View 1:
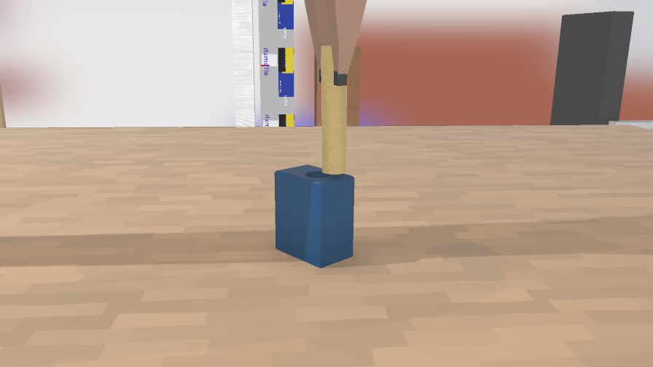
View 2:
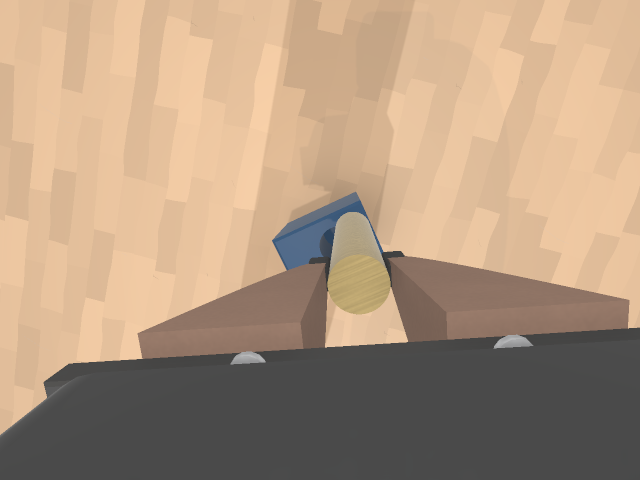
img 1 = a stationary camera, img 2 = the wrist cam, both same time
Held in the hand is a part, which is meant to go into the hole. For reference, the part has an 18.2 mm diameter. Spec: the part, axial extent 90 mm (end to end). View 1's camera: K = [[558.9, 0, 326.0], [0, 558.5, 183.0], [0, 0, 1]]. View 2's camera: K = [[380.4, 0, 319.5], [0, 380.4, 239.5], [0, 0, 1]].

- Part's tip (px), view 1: (334,171)
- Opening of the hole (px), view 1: (318,174)
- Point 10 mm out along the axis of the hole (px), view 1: (318,161)
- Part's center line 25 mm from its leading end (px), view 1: (334,138)
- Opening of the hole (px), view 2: (339,245)
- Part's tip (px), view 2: (352,228)
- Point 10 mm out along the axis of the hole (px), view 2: (338,249)
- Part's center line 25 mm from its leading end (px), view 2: (353,238)
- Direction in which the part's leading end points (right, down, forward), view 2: [0.06, -0.21, 0.98]
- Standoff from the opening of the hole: 3 mm
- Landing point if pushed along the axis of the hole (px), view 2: (352,227)
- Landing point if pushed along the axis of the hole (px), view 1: (334,175)

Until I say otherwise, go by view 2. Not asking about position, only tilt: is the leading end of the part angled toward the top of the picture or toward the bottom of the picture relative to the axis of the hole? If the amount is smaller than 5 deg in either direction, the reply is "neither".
neither

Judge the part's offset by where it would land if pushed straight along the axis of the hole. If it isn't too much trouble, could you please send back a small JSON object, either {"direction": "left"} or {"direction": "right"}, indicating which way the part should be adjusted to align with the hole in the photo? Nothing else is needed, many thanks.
{"direction": "left"}

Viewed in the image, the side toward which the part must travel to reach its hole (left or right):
Left

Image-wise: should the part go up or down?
Down

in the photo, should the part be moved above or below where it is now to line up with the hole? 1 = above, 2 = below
2

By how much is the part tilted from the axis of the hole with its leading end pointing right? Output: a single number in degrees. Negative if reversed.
0.5

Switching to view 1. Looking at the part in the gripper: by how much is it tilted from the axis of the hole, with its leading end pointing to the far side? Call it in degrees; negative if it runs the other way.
-0.2

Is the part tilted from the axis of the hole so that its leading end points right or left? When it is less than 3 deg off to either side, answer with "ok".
ok

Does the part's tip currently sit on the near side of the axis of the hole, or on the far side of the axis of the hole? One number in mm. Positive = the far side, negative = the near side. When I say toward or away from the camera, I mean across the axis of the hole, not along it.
-4

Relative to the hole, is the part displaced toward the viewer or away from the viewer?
Toward the viewer
